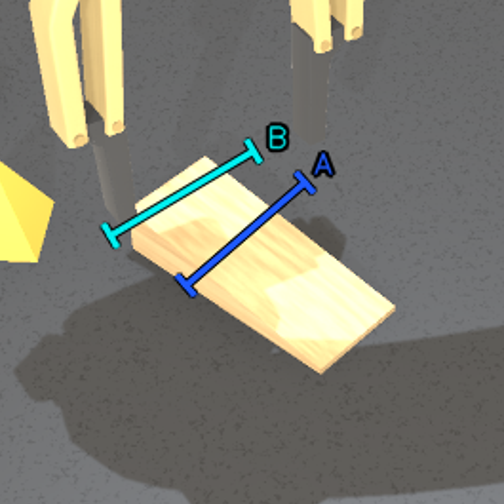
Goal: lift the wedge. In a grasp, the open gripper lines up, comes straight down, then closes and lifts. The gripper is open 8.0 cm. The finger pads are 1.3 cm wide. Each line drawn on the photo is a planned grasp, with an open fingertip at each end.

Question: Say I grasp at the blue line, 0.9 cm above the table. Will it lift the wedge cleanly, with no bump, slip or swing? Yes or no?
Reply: Yes
